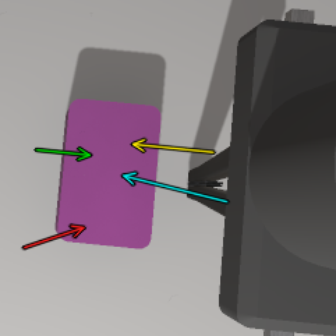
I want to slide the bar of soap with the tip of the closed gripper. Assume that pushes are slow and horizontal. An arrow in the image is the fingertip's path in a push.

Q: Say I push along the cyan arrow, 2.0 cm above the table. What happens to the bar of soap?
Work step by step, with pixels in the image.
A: The push goes from (227, 201) to (123, 175).
In the image, it goes mostly left.
The center of mass is at (106, 173).
The push's line passes through the center of mass.
Pushing left, through the center of mass, slides it with almost no turn.
Answer: It slides along with almost no turn.
